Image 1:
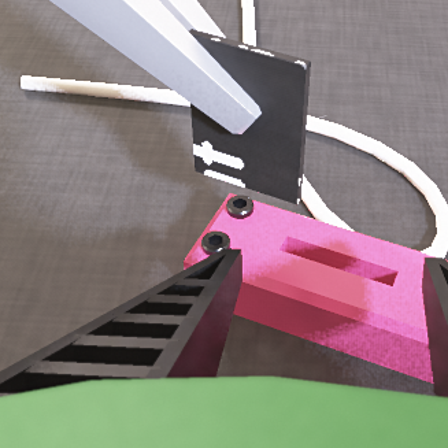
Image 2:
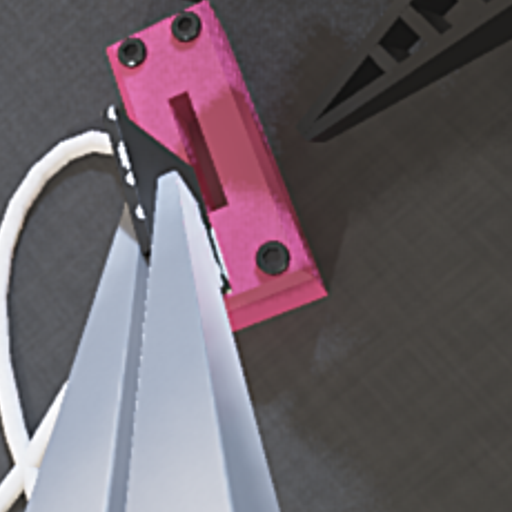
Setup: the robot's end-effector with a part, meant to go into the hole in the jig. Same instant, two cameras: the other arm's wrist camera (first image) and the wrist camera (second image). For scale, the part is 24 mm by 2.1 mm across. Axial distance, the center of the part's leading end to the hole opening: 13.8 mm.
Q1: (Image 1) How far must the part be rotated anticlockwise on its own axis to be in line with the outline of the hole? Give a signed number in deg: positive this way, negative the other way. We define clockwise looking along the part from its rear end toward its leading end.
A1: 2
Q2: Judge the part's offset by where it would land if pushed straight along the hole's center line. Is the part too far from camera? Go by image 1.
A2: Yes
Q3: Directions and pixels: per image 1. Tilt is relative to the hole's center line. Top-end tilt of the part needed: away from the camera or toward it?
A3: The top end needs tilting 6° toward the camera.
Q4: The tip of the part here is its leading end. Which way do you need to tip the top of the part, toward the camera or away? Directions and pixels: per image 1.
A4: toward
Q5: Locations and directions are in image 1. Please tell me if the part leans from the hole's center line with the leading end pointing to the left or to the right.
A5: left
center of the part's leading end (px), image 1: [247, 185]
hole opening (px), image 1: [338, 260]
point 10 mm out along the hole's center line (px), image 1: [341, 230]
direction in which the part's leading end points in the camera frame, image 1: [-0.08, 0.74, 0.67]
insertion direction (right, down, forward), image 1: [-0.05, 0.67, 0.74]
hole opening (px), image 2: [197, 150]
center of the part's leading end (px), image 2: [207, 230]
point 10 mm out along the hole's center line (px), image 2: [181, 131]
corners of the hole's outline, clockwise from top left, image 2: [166, 99], [187, 90], [229, 205], [207, 214]
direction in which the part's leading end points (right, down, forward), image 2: [0.46, 0.23, 0.86]
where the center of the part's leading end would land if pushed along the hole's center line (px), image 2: [228, 251]
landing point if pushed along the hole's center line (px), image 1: [250, 229]
